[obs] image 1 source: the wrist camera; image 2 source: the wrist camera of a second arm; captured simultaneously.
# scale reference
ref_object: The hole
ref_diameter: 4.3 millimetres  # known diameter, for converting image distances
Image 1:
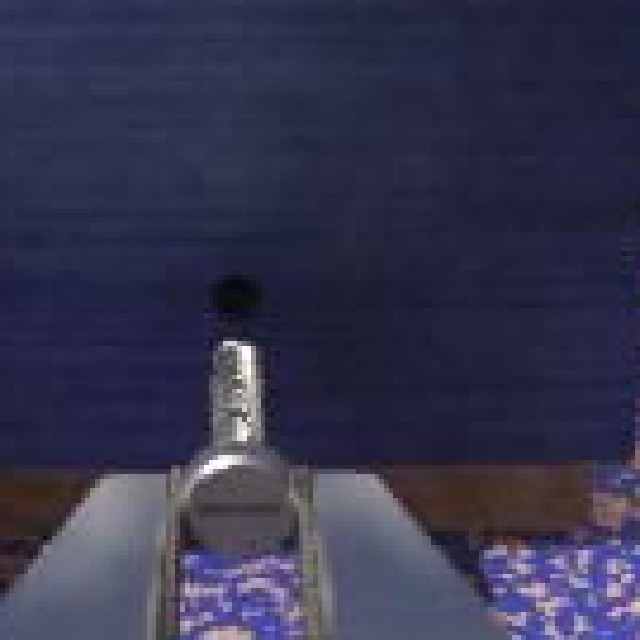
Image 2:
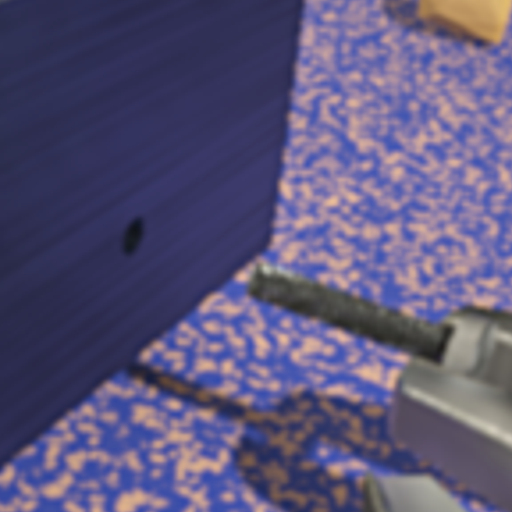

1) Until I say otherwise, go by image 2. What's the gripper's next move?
It's lined up and straight, so guide it straight in.
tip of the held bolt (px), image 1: [238, 363]
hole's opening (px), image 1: [237, 298]
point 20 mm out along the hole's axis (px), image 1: [238, 397]
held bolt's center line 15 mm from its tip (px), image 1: [238, 451]
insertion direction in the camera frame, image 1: [0.00, -0.37, 0.93]
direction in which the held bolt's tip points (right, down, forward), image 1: [-0.01, -0.37, 0.93]
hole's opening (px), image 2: [133, 236]
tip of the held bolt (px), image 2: [254, 278]
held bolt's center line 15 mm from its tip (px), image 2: [397, 330]
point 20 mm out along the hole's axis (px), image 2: [313, 300]
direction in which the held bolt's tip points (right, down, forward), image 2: [-0.86, -0.33, 0.39]
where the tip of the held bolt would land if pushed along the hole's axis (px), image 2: [133, 236]
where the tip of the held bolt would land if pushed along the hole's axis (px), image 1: [237, 298]
